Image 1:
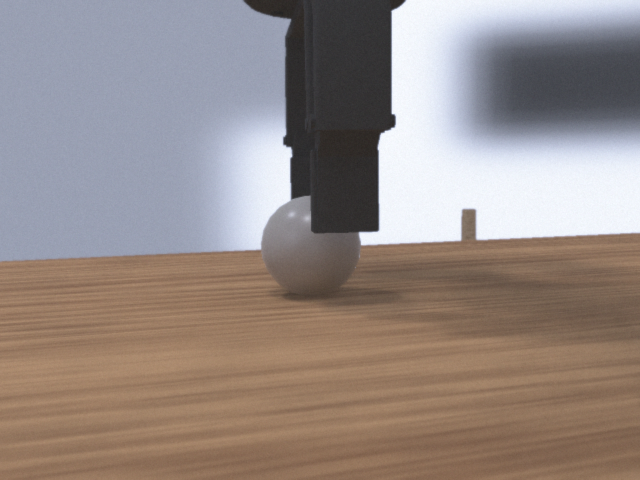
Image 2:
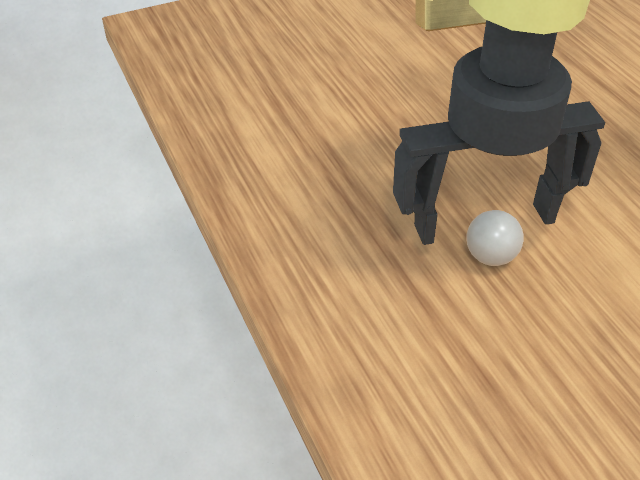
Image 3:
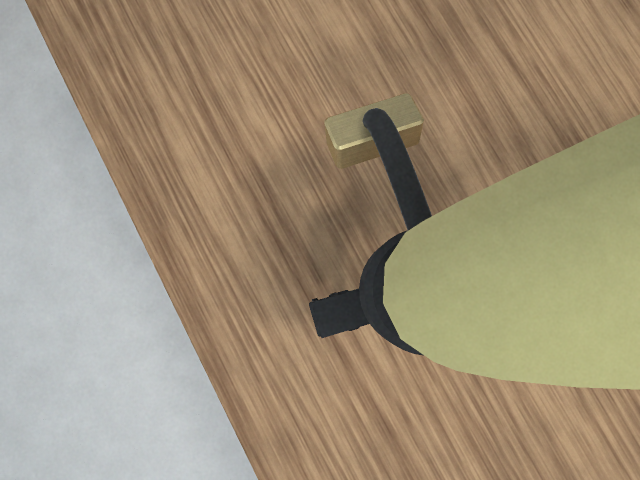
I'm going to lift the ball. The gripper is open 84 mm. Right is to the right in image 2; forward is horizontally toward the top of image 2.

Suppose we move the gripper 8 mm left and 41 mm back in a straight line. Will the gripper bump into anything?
No.
